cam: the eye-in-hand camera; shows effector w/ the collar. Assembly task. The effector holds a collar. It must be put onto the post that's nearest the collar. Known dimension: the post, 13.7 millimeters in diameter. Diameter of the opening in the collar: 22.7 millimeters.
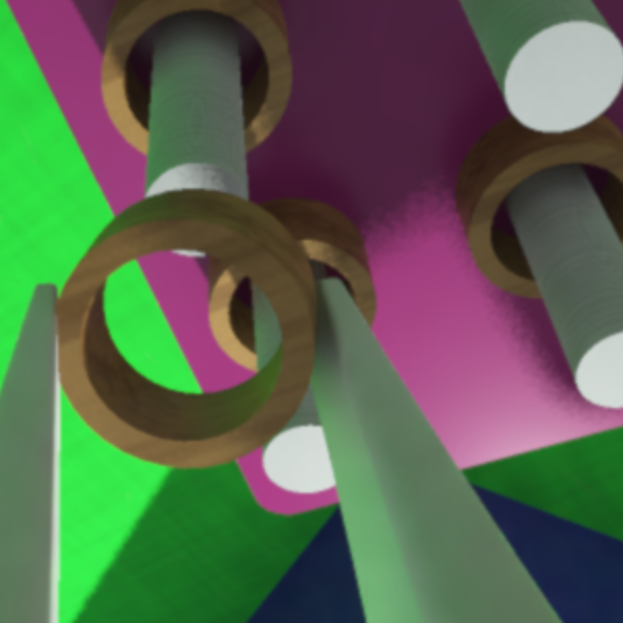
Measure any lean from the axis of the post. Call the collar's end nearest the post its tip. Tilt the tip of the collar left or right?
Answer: Left
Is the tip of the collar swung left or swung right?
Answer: It's swung right.
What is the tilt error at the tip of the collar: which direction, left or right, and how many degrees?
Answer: Right, 7°
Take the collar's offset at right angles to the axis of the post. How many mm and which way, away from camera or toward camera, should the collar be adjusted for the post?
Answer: 4.7 mm toward the camera.
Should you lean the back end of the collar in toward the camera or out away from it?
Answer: away
